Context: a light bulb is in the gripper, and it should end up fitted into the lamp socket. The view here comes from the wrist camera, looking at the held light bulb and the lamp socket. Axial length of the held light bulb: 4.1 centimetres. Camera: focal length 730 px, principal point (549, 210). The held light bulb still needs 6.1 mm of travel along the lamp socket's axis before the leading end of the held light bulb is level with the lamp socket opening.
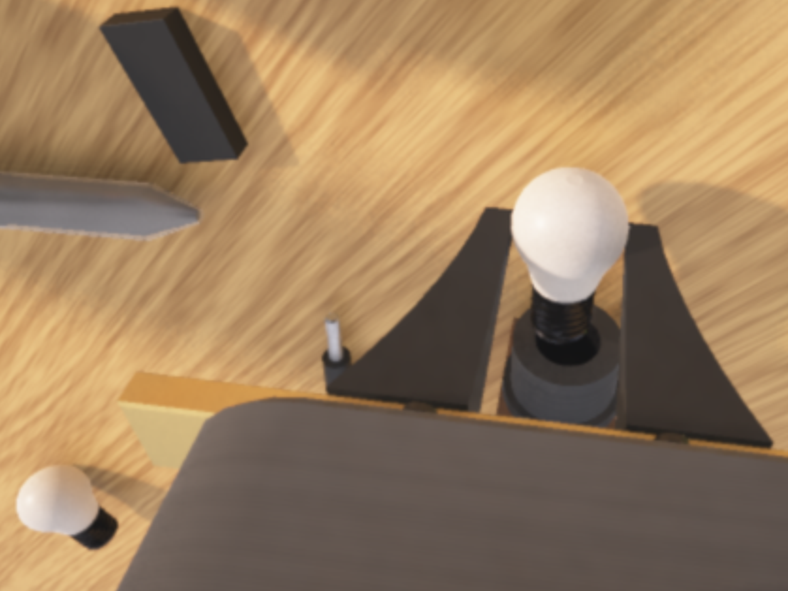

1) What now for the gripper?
Shift the light bulb 2.3 mm right. Then push it straight in.
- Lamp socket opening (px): (568, 339)
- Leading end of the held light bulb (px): (560, 321)
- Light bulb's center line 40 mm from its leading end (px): (574, 182)
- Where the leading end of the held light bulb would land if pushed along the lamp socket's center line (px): (558, 338)
